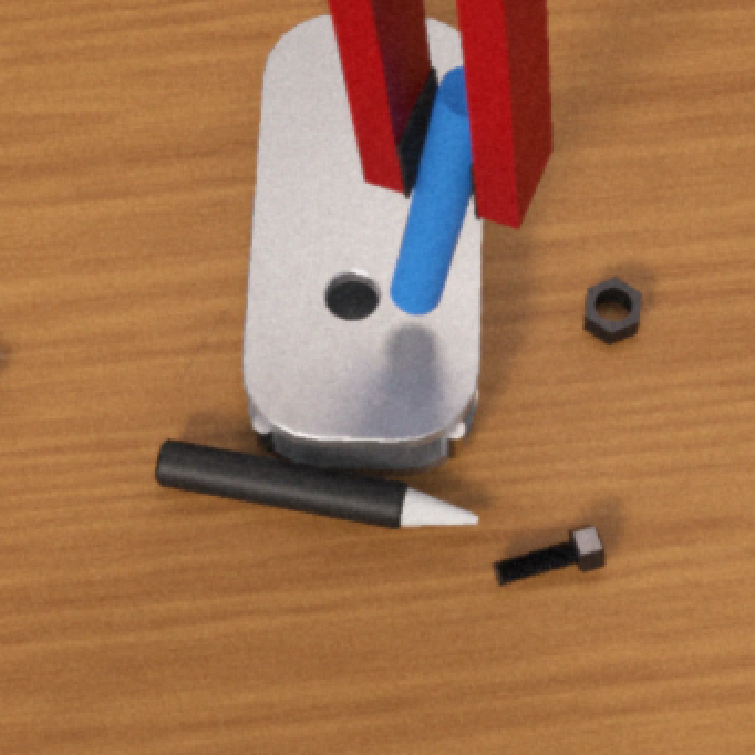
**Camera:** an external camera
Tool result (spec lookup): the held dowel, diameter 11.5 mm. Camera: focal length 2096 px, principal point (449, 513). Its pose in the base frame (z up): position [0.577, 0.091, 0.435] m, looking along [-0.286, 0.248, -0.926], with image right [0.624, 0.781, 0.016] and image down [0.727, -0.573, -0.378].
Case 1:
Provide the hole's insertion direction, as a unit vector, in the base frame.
[0.00, 0.00, -1.00]
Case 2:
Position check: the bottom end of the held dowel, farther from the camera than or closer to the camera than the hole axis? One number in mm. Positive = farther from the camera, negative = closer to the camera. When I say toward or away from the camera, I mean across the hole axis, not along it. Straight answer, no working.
-7.7
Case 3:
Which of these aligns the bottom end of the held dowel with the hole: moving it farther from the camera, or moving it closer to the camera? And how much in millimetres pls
Farther, 7.7 mm
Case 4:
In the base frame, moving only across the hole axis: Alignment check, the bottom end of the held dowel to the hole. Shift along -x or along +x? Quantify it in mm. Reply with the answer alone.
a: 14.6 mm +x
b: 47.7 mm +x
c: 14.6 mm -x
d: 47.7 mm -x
c
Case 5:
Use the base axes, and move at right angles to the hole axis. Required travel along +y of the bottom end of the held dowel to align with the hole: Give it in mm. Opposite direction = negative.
-6.7
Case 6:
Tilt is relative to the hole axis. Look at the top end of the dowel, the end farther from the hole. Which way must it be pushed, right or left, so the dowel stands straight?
Left
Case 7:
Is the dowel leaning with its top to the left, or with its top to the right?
Top to the right
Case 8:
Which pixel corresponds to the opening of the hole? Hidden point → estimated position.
(352, 295)
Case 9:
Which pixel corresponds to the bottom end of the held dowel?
(415, 292)
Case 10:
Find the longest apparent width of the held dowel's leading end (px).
53 px
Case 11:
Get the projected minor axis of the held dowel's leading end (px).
46 px
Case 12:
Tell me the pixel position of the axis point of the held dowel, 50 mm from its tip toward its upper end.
(448, 170)
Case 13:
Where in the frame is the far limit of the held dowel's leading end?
(415, 269)
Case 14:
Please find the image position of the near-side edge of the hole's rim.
(352, 319)
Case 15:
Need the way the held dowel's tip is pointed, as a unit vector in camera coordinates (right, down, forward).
[-0.14, 0.38, 0.91]
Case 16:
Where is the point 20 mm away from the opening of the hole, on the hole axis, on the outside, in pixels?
(349, 251)
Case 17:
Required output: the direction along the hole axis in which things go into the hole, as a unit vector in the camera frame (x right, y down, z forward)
[-0.02, 0.38, 0.93]
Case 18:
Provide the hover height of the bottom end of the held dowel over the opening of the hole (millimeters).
15.0 mm
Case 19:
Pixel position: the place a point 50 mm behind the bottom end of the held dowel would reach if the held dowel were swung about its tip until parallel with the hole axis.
(416, 170)
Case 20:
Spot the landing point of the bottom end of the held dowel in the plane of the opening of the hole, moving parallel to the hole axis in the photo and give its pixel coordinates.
(415, 324)
